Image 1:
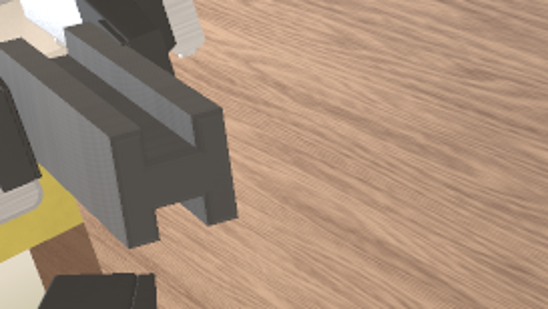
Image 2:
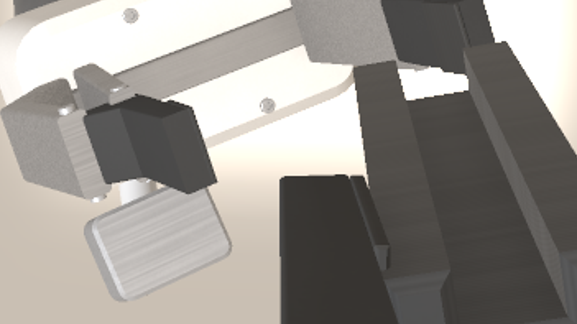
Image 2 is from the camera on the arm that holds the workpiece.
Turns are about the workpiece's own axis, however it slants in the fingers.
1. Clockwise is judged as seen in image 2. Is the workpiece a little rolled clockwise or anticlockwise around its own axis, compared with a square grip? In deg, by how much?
9.4 degrees anticlockwise
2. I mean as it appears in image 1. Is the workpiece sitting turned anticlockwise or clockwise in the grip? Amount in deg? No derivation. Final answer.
9.4 degrees clockwise
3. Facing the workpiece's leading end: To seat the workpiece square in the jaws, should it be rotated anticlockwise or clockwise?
Anticlockwise
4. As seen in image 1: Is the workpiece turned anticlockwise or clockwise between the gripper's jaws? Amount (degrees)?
9.4 degrees clockwise
